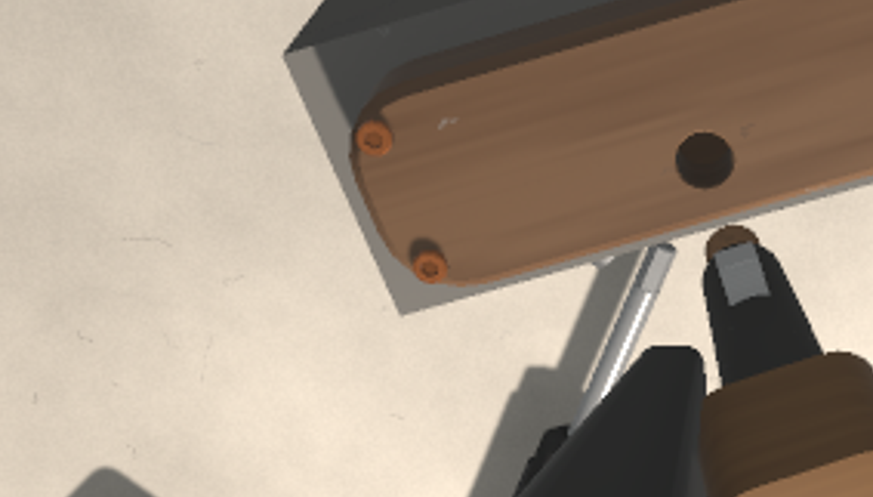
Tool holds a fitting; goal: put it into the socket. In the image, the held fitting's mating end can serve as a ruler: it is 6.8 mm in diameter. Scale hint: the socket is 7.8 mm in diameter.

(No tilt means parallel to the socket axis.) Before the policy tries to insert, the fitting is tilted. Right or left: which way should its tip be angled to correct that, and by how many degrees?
Right, 6 degrees

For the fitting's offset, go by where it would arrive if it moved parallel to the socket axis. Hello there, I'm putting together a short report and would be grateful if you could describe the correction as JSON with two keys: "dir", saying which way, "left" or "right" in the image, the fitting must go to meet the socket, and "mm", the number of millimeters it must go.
{"dir": "left", "mm": 3}

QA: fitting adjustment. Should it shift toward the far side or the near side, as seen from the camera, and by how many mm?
Near side, 2 mm

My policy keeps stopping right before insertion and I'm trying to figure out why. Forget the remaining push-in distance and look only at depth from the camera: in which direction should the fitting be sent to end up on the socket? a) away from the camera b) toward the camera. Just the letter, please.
b
